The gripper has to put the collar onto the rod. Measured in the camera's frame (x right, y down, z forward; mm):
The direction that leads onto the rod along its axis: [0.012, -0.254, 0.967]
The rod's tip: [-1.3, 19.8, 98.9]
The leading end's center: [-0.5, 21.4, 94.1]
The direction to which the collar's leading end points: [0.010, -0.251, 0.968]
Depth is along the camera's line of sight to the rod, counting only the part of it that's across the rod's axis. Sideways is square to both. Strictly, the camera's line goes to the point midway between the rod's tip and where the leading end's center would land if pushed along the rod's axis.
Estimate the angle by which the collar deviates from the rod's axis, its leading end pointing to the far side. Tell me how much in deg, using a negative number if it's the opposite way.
0
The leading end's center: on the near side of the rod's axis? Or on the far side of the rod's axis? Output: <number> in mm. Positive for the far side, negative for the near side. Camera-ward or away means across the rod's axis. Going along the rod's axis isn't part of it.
+0.3
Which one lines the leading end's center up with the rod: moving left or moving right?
Left
